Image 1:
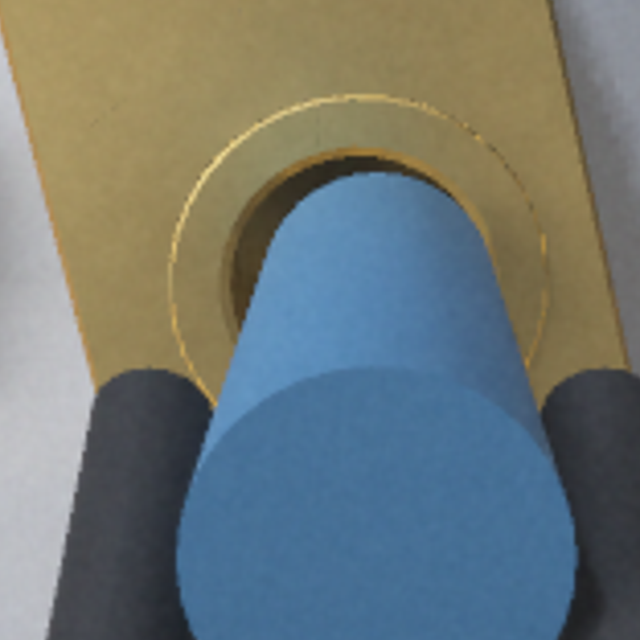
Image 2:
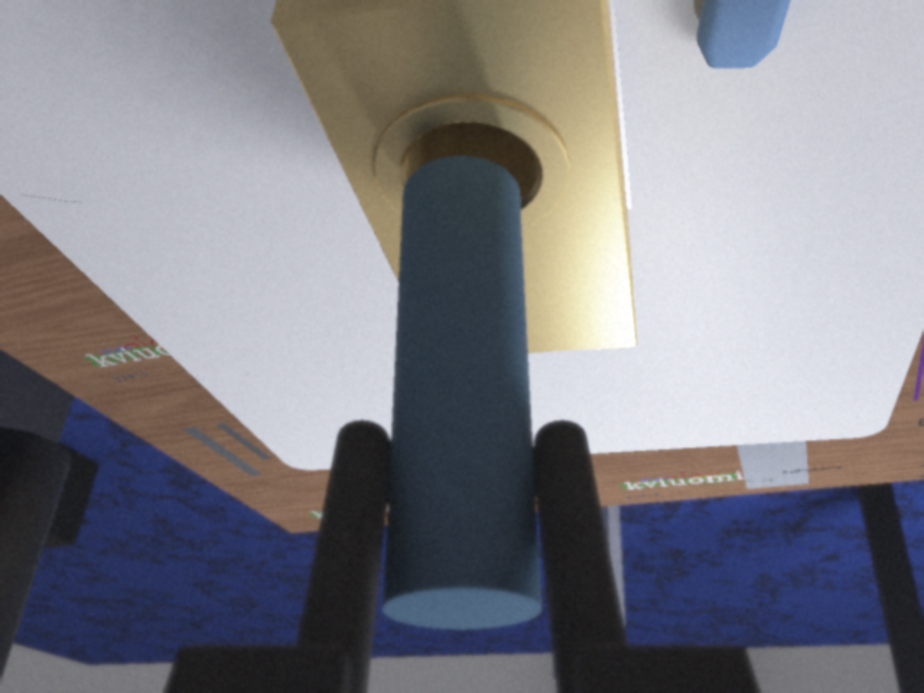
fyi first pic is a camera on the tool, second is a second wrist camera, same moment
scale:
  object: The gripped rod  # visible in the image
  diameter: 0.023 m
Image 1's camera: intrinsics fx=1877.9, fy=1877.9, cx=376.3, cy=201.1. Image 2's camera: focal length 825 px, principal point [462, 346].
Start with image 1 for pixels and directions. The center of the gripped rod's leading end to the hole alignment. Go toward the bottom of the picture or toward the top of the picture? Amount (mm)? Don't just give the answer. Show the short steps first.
Tip at [378, 287], hole at [359, 285]
Gap along the axis ≈ 5.2 mm
Pushed straight in, it lands at [375, 277]
Its miss has a component of 7.7 px toward the top of the picture
Scale that way ≈ 9.65 px/mm
Offset = 7.7 / 9.65 = 0.8 mm
So: 0.8 mm down
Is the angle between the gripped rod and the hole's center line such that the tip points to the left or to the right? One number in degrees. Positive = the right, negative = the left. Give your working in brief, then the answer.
Tip at [378, 287]
50 mm back along its center line: [377, 424]
If it were straight, that would be at [413, 422]
The difference has a component of 36.3 px to the left
At about 13.73 px/mm, that's 36.3 / 13.73 = 2.6 mm
Its tail end leans asin(2.6 / 50) = 3° that way, so its tip points to the right
So: 3
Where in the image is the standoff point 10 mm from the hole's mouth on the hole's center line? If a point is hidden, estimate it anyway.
[363, 305]
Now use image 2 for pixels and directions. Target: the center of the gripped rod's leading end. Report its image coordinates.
[461, 198]
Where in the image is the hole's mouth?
[470, 176]
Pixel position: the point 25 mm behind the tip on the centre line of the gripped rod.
[461, 303]
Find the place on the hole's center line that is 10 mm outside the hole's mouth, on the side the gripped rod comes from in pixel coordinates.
[468, 214]
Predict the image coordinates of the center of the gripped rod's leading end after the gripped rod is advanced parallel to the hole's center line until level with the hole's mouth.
[462, 178]
